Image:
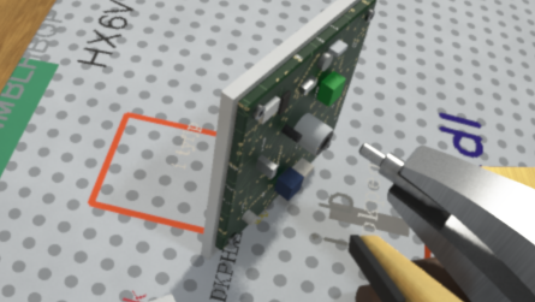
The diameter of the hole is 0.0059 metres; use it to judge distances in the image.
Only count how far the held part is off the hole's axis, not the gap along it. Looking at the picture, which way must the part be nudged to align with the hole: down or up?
Down
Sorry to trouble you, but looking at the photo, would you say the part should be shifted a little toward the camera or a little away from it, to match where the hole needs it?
toward
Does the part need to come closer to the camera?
Yes.
